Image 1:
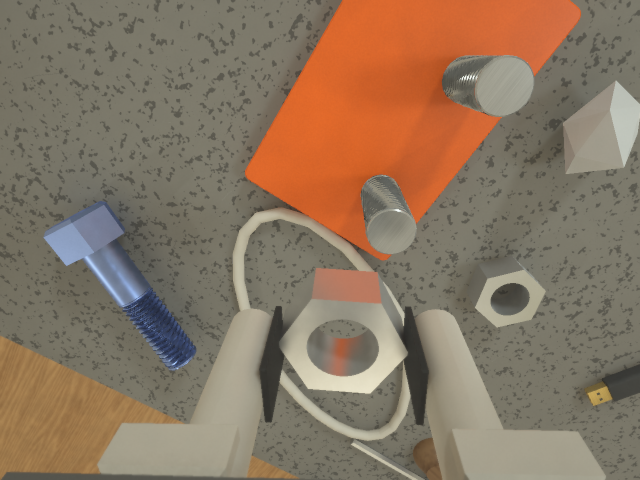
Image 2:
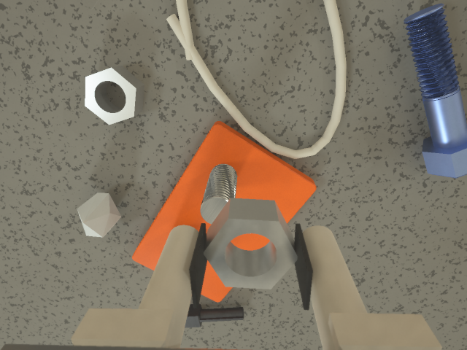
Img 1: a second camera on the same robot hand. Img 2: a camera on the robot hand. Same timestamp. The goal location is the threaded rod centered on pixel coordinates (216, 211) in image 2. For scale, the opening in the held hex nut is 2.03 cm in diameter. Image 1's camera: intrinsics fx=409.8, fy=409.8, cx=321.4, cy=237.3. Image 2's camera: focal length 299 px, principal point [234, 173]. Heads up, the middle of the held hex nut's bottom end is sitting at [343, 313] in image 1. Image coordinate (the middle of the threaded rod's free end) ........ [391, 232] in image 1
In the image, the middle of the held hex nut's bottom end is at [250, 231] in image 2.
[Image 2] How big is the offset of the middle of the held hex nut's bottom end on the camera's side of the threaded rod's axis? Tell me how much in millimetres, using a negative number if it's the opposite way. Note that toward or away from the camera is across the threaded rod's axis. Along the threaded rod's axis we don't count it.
14.2
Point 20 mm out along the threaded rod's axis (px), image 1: [398, 255]
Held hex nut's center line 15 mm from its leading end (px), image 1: [342, 344]
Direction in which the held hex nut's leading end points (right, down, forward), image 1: [0.06, -0.43, 0.90]
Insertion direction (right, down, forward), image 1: [0.04, -0.40, 0.91]
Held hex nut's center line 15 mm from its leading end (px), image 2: [250, 252]
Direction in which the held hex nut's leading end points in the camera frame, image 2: [0.03, -0.38, 0.93]
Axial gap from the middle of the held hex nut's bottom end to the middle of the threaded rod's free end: 36.6 mm
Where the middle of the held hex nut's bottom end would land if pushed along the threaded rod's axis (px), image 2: [249, 192]
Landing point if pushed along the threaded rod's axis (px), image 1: [342, 261]
